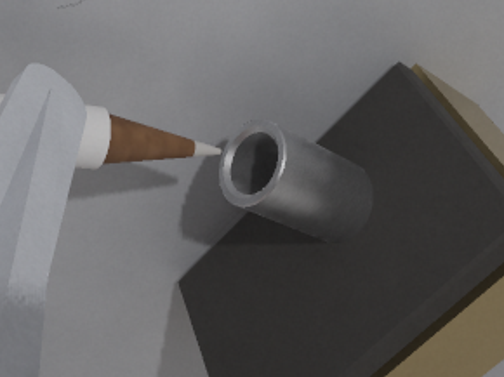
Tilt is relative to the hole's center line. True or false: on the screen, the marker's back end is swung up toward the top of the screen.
False
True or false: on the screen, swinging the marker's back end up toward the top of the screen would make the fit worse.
False
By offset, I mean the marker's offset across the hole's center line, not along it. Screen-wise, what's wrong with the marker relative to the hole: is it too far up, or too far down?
It's too far down on the screen.
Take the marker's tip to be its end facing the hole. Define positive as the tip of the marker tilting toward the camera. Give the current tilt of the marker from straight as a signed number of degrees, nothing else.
9
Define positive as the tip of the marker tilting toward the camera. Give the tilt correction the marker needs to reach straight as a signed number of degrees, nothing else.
-9
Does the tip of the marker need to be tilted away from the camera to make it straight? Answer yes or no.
yes
